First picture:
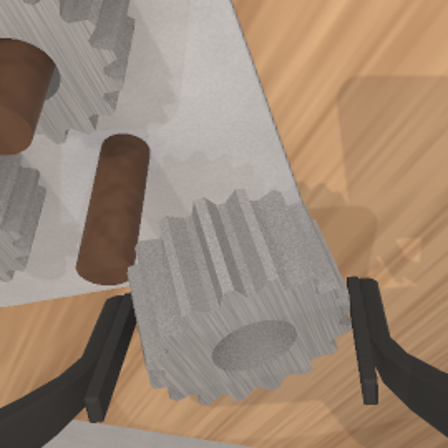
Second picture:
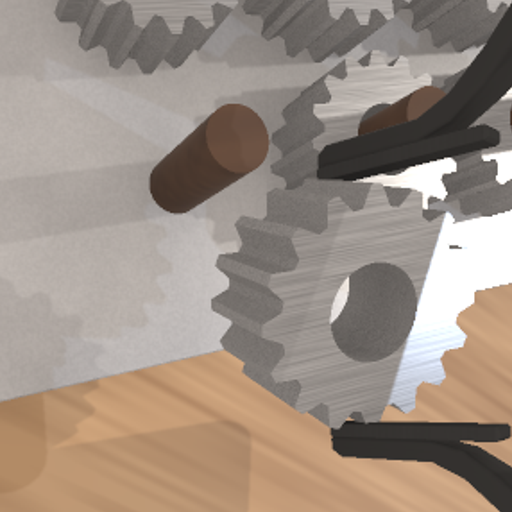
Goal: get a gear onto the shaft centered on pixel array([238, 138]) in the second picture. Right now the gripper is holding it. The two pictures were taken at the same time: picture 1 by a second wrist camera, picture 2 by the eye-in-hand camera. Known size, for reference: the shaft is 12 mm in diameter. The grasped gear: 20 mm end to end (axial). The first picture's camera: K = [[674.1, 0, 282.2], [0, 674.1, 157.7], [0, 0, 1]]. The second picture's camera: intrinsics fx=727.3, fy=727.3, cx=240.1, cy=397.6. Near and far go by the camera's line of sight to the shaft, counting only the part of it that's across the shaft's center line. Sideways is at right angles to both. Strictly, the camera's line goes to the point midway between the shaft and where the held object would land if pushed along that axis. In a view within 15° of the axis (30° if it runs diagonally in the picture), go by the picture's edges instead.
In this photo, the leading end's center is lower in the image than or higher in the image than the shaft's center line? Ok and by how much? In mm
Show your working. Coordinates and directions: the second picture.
Leading end at x=311, y=290, shaft at x=238, y=138
Gap along the axis ≈ 5.9 mm
Pushed straight on, it lands at x=295, y=293
Its miss has a component of 165.0 px toward the bottom of the picture
Scale that way ≈ 5.72 px/mm
Offset = 165.0 / 5.72 = 28.8 mm
=> lower, 28.8 mm
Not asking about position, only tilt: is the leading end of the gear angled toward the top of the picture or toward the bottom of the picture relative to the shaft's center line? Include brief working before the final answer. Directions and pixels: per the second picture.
Leading end at x=311, y=290
10 mm back along its center line: x=340, y=300
If it were straight, that would be at x=341, y=283
The difference has a component of 15.7 px toward the bottom of the picture
At about 6.11 px/mm, that's 15.7 / 6.11 = 2.6 mm
Its rear end leans asin(2.6 / 10) = 15° that way, so its leading end points toward the top of the picture
=> up
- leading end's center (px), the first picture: x=225, y=257
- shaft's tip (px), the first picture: x=104, y=270
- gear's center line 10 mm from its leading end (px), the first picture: x=239, y=299
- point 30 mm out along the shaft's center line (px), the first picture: x=80, y=409
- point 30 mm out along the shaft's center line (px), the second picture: x=323, y=72
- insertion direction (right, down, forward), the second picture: [-0.40, -0.03, 0.92]
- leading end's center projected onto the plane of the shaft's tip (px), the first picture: x=226, y=232
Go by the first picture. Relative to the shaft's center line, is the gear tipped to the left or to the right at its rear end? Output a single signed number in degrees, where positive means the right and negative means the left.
+16
